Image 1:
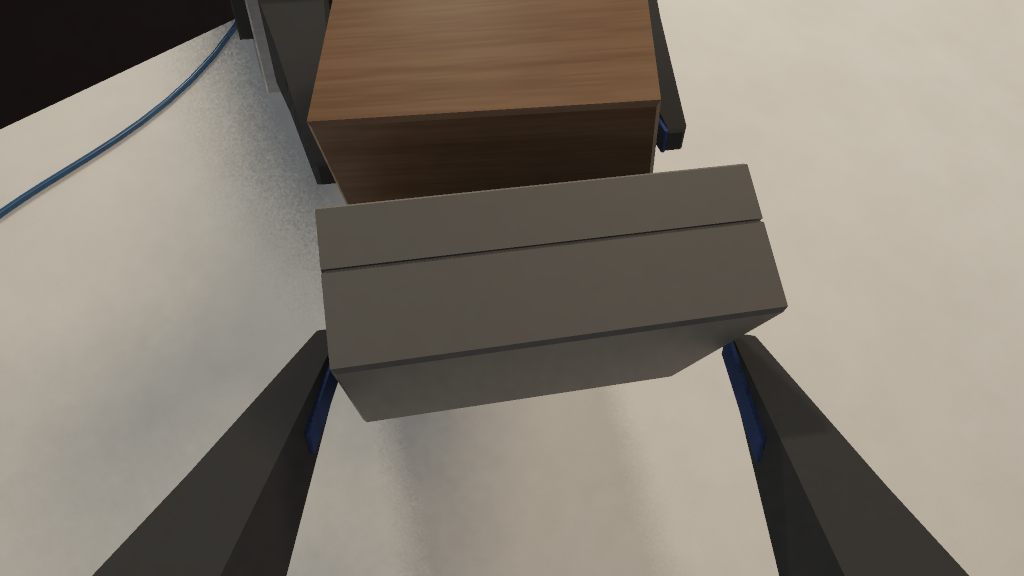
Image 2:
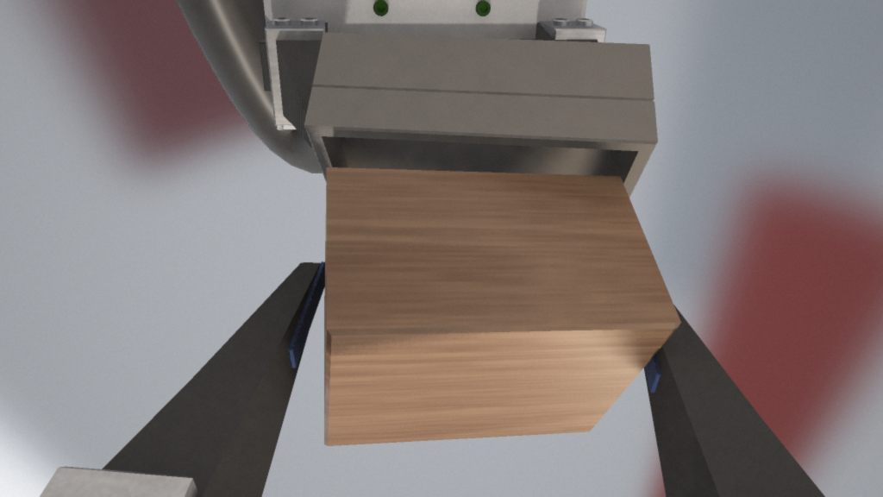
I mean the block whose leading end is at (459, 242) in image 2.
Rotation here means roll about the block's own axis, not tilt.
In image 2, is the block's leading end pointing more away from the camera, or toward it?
away
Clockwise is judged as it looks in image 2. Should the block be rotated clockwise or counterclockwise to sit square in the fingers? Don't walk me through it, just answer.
counterclockwise
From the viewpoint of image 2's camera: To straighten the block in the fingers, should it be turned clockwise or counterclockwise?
counterclockwise
